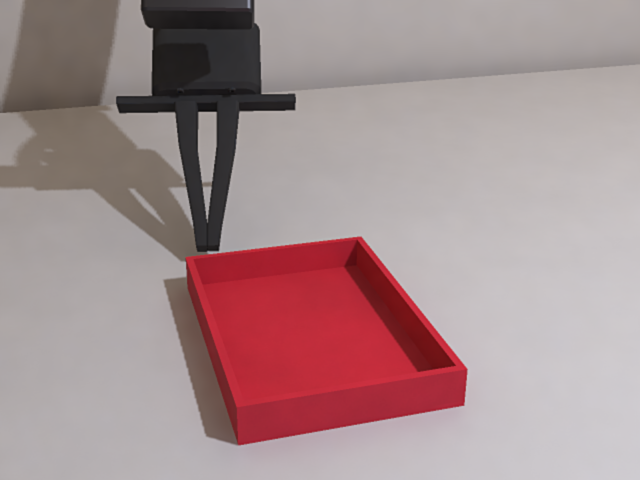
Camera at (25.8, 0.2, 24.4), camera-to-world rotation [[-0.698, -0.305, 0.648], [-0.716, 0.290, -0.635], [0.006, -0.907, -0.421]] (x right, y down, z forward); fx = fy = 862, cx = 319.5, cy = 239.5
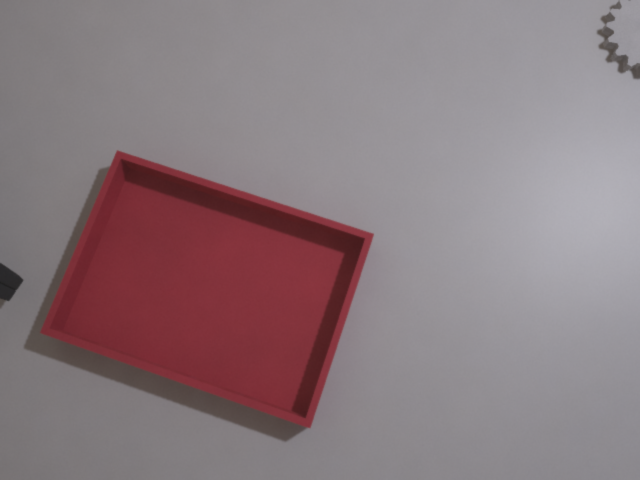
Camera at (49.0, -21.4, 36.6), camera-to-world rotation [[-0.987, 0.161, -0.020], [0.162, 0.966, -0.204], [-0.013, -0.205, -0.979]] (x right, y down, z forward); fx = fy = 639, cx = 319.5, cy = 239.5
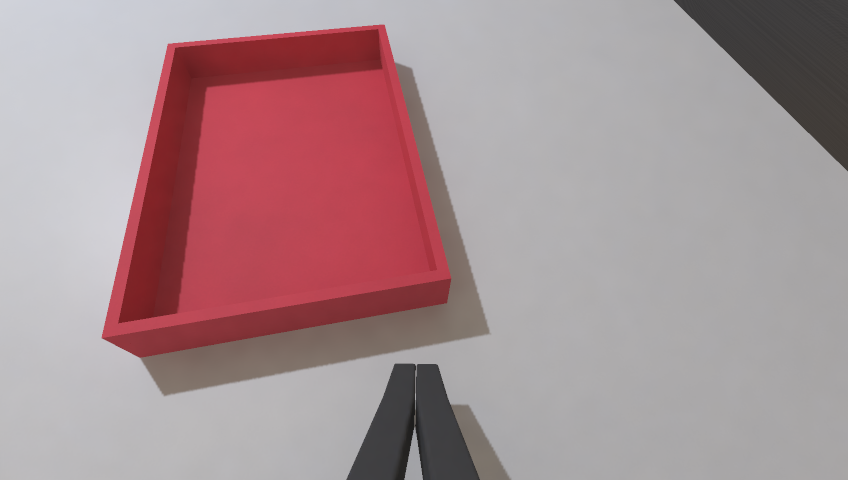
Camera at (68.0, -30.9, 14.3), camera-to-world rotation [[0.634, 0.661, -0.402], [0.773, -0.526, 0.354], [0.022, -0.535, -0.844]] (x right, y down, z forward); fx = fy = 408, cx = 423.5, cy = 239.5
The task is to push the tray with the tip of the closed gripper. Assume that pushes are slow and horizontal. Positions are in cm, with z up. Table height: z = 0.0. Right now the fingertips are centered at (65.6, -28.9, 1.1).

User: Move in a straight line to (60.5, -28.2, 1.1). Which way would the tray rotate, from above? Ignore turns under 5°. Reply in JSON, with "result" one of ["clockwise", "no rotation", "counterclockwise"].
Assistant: {"result": "no rotation"}

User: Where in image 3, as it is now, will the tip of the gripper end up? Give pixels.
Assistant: (344, 256)

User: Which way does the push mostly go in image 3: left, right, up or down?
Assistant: up

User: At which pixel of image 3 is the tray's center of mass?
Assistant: (290, 162)
